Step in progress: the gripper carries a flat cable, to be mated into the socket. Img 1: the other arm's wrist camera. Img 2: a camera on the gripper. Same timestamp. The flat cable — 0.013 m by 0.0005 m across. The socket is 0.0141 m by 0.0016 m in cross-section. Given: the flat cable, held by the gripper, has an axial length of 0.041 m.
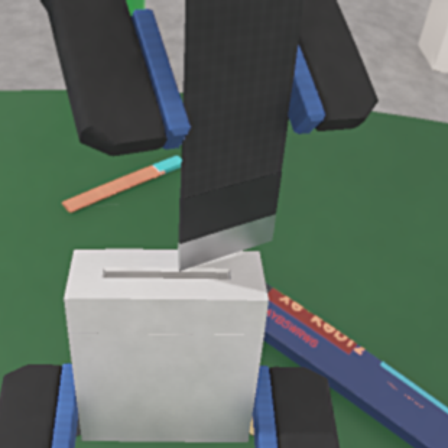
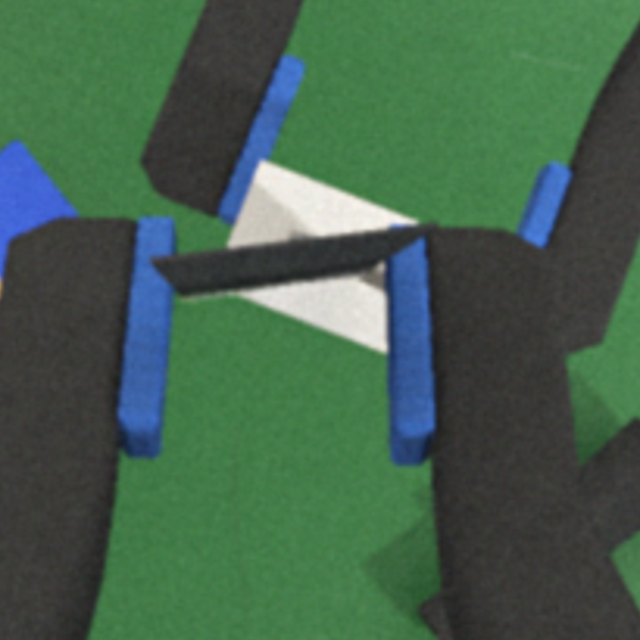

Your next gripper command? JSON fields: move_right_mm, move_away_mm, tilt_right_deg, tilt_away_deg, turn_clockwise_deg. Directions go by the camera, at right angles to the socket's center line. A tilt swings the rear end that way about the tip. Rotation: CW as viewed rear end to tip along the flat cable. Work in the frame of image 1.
{"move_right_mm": -6.9, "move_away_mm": -3.8, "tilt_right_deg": -1, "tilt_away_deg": 6, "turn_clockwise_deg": 29}
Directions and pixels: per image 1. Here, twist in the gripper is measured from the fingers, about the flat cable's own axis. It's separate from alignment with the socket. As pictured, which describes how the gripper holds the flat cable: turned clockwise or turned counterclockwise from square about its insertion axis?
It's held turned counterclockwise from square.
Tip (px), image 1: (226, 254)
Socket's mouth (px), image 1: (166, 273)
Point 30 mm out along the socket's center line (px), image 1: (168, 11)
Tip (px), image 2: (271, 286)
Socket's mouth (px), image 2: (378, 278)
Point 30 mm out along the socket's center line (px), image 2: (417, 301)
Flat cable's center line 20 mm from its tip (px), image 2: (280, 270)
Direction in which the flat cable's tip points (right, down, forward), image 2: [-0.05, 0.09, 0.99]
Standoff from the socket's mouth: 0.5 mm
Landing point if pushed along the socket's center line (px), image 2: (271, 286)
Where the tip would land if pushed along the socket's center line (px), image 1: (226, 257)
